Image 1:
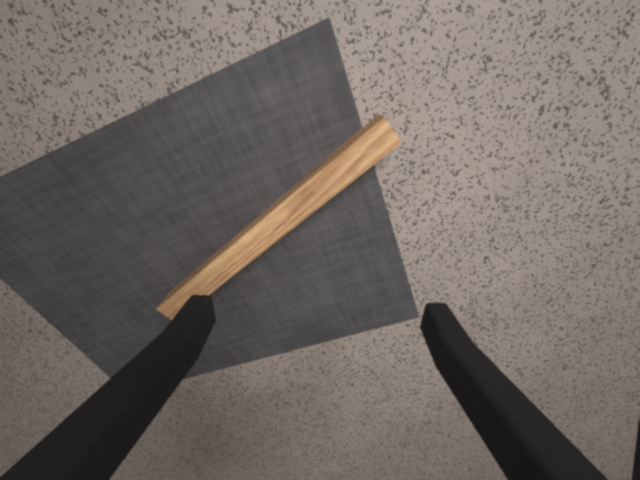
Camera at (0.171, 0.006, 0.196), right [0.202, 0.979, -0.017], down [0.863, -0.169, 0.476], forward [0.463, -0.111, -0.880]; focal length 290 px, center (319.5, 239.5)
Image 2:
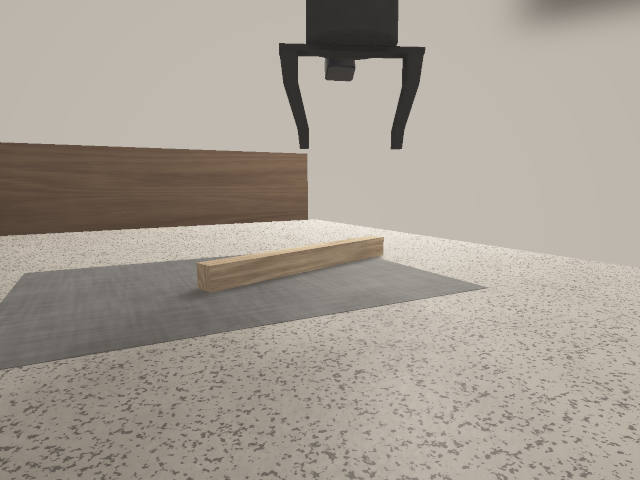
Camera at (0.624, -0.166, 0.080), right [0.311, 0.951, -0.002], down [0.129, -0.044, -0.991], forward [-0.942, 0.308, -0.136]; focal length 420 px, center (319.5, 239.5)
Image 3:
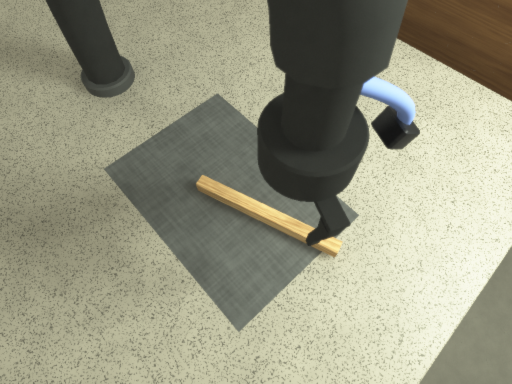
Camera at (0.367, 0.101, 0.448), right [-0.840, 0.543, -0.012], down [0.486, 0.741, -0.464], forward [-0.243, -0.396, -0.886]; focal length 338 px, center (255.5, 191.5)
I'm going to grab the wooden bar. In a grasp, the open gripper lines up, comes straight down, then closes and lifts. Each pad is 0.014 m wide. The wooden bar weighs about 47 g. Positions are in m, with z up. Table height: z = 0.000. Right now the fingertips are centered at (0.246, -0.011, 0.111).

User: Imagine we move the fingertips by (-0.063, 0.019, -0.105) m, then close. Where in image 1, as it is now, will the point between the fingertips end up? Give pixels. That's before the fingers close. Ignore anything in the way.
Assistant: (332, 106)

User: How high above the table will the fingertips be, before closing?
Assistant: 0.006 m

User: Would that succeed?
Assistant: No

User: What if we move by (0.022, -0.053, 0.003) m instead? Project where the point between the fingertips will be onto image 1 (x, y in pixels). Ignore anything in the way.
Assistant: (208, 372)

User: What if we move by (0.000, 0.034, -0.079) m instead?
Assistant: (375, 214)

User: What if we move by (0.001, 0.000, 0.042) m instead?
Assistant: (315, 430)

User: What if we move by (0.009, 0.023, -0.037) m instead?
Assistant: (368, 267)
